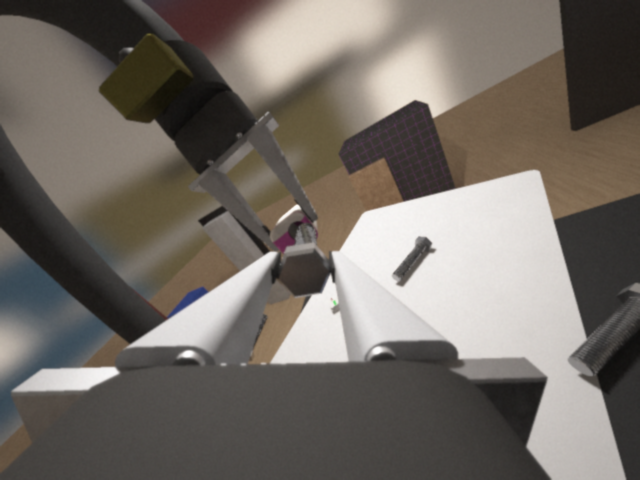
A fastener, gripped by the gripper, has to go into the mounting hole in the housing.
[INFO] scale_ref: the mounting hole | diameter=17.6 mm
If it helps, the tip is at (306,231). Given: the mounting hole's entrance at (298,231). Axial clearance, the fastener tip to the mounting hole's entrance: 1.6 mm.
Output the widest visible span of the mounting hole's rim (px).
21
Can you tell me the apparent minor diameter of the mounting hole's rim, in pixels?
20
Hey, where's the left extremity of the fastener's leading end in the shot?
(297,231)
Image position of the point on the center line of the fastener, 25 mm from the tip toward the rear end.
(306,239)
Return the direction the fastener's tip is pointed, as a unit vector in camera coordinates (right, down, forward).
[-0.04, -0.28, 0.96]
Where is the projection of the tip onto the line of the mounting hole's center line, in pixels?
(298,231)
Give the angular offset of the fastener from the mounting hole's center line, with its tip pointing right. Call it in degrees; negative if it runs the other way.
-1
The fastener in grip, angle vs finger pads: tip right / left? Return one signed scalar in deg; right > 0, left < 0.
-1
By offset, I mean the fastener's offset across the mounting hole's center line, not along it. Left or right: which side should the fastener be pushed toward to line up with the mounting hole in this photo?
left
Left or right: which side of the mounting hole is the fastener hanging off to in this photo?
right
